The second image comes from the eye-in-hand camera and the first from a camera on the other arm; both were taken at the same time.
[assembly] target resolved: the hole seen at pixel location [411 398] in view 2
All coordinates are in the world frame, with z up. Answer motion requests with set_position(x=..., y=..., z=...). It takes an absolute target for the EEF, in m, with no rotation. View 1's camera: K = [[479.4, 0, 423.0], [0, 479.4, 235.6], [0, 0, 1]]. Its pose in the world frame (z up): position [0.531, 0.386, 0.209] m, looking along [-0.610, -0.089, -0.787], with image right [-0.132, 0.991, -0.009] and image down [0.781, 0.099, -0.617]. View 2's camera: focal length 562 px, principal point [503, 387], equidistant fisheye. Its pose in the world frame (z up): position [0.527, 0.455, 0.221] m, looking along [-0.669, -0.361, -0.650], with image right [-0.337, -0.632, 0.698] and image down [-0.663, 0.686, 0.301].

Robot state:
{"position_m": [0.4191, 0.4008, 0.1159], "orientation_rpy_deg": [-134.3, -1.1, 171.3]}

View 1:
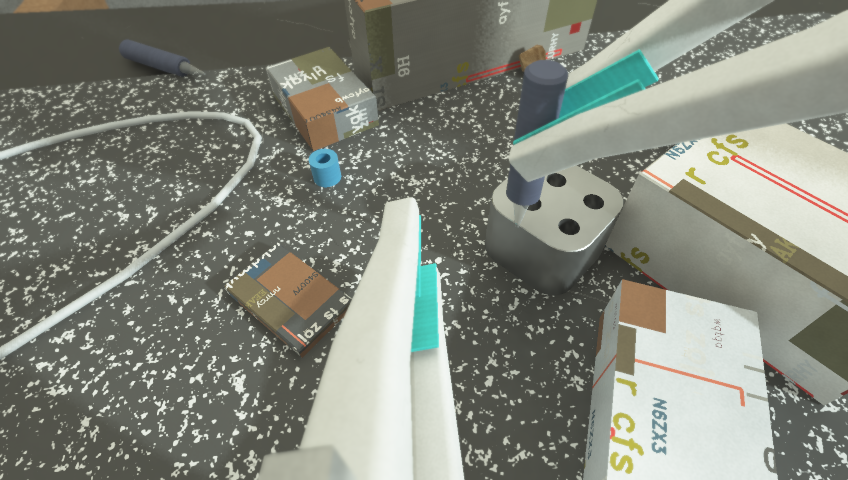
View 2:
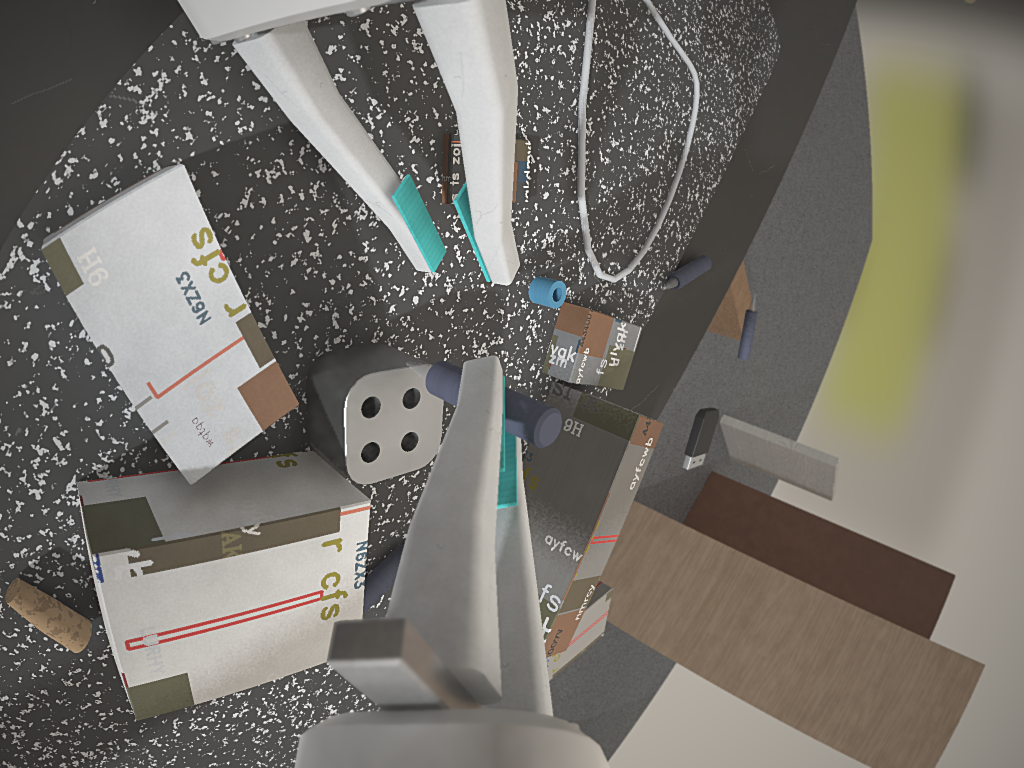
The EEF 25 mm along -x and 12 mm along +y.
set_position(x=0.3941, y=0.4128, z=0.1159)
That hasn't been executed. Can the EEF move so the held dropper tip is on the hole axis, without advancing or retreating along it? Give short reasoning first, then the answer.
Now at [0.4191, 0.4008, 0.1159]
Move by [-0.0128, 0.0053, 0.0000]
x: 0.4191 - 0.0128 = 0.4063
y: 0.4008 + 0.0053 = 0.4061
z: 0.1159 + 0.0000 = 0.1159
Answer: set_position(x=0.4063, y=0.4061, z=0.1159)
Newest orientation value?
[-134.3, -1.1, 171.3]
